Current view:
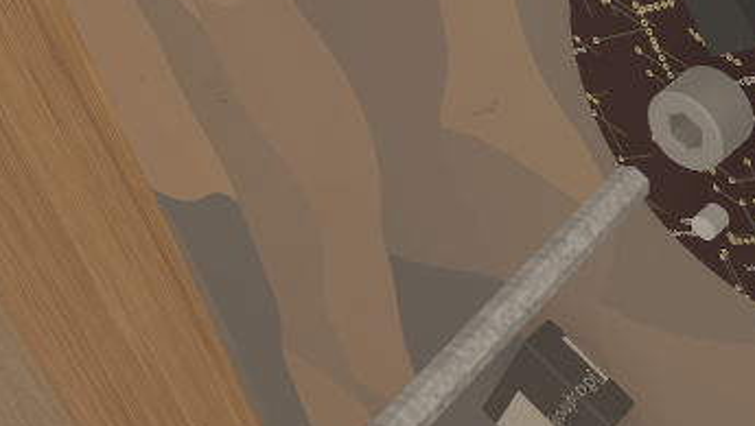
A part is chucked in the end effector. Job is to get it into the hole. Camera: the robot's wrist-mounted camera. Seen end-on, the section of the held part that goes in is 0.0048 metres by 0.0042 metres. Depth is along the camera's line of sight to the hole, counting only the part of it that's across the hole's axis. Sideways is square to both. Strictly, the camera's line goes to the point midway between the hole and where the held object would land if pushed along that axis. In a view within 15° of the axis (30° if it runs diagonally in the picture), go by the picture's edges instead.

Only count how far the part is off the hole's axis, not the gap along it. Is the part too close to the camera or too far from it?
Too close
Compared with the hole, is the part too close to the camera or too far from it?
Too close
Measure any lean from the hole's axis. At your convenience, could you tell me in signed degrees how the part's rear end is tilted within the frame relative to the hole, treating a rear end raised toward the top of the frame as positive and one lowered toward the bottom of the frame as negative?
-5°
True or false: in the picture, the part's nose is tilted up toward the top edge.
True
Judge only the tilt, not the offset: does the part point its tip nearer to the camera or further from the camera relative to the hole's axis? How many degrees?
Nearer, 2°
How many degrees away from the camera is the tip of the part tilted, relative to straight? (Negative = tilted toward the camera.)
-2°
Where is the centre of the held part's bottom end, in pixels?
x=635, y=177
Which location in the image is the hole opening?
x=683, y=133
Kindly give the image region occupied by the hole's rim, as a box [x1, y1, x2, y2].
[667, 115, 699, 150]
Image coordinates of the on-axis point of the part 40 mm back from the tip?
x=421, y=402
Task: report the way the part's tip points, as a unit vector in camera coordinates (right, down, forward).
[0.65, -0.65, 0.40]
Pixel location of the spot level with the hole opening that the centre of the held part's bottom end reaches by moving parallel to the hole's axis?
x=695, y=127
